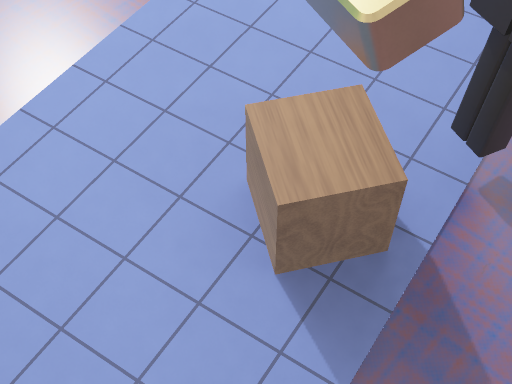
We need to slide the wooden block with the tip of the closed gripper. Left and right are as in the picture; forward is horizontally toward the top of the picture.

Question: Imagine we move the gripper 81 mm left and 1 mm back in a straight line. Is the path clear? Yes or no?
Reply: No
